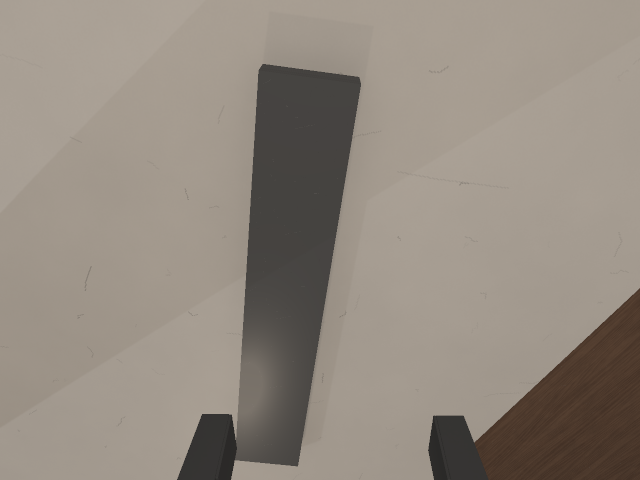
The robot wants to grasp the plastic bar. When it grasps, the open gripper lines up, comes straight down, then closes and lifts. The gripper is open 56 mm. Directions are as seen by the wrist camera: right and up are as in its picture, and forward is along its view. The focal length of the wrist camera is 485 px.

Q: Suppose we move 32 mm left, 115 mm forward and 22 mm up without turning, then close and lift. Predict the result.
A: A finger hits the plastic bar on the way in.
